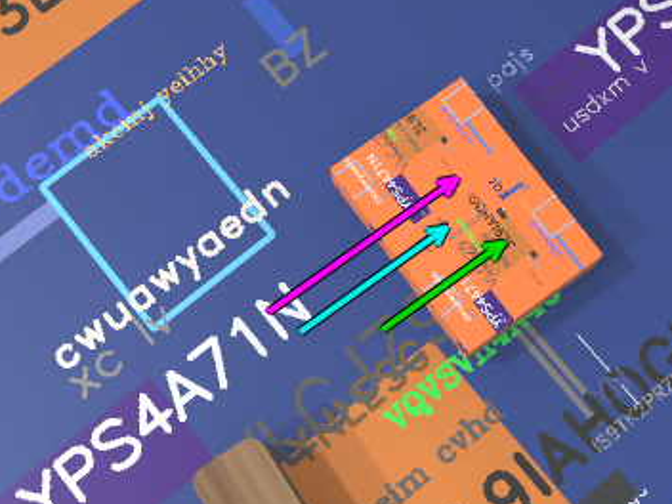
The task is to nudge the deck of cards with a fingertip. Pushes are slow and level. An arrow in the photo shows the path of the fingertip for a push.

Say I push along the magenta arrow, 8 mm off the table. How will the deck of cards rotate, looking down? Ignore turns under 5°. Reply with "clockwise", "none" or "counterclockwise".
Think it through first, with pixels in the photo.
The push goes from [270, 311] to [455, 179].
In the photo, it goes mostly right.
The center of mass is at [463, 217].
The push's line passes above the center of mass.
Pushing right, above the center of mass, turns it clockwise.
Answer: clockwise
